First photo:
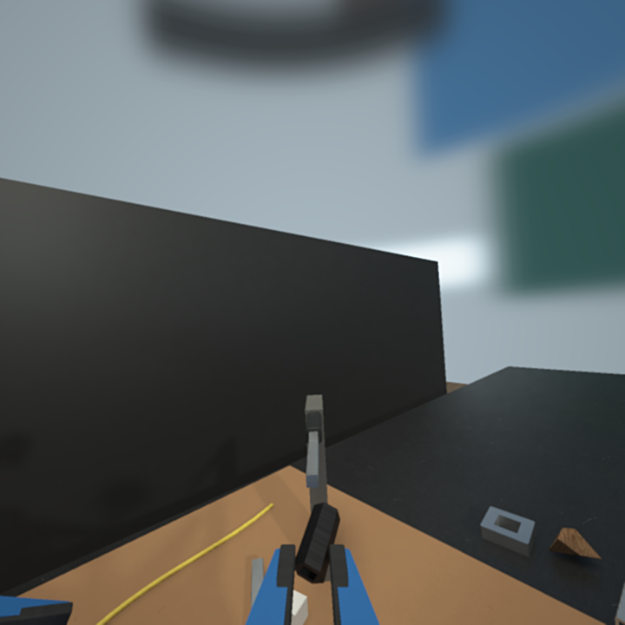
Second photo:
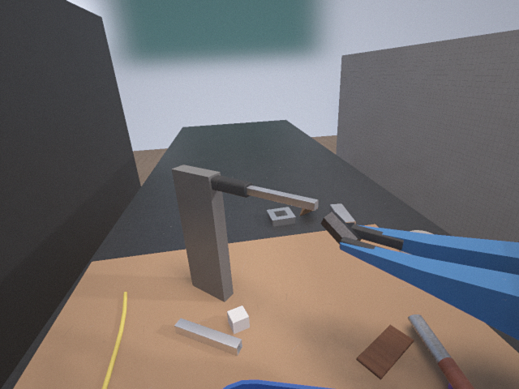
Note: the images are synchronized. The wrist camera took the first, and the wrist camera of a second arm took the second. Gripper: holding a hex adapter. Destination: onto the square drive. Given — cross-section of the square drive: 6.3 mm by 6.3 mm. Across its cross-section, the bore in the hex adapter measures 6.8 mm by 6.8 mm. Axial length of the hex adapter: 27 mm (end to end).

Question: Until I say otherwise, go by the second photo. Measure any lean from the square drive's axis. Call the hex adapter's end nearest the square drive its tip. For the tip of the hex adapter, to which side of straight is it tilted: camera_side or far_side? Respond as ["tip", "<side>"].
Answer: ["tip", "far_side"]

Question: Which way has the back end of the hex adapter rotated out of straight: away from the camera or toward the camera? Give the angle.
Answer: Toward the camera, 7°

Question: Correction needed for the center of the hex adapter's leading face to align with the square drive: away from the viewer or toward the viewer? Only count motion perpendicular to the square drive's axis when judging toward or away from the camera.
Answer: toward

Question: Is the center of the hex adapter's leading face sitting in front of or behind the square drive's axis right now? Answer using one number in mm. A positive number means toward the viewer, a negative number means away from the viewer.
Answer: -11.6

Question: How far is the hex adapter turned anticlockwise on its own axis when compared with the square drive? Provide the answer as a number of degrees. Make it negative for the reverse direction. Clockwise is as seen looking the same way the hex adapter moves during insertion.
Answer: -24

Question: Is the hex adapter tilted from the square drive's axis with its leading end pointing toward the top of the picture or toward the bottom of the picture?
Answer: up
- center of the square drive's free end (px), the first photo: [312, 481]
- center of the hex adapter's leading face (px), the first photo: [327, 511]
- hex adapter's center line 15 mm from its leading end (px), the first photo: [317, 543]
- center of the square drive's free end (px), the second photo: [316, 205]
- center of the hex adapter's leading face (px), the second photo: [328, 217]
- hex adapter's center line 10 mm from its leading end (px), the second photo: [337, 227]
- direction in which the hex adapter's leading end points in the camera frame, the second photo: [-0.52, -0.65, 0.56]
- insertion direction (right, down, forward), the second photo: [-0.82, -0.19, 0.54]
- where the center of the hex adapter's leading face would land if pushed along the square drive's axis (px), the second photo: [319, 215]
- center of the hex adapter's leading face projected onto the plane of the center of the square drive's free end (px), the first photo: [326, 503]
